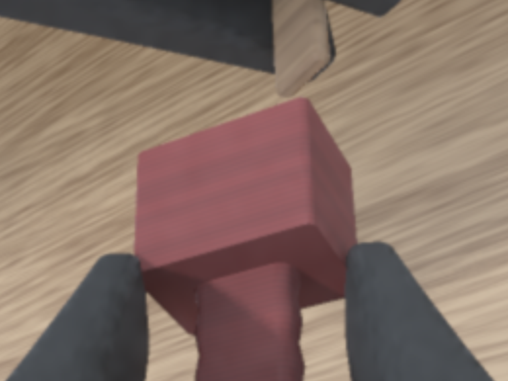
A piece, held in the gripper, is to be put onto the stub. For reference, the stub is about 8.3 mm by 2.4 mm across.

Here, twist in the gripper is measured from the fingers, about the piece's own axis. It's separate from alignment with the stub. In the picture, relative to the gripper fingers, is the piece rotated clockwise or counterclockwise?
It's rotated counterclockwise.
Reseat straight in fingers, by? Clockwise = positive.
+23°
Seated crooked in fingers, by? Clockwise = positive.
-23°
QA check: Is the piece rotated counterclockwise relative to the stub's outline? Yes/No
No
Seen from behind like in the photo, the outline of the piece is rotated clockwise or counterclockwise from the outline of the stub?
clockwise
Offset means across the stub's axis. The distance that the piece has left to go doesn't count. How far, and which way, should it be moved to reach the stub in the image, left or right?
6.8 mm right
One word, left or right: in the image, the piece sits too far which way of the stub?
left
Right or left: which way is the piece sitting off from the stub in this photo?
left
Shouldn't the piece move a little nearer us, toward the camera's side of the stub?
No
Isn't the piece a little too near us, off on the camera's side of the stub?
Yes
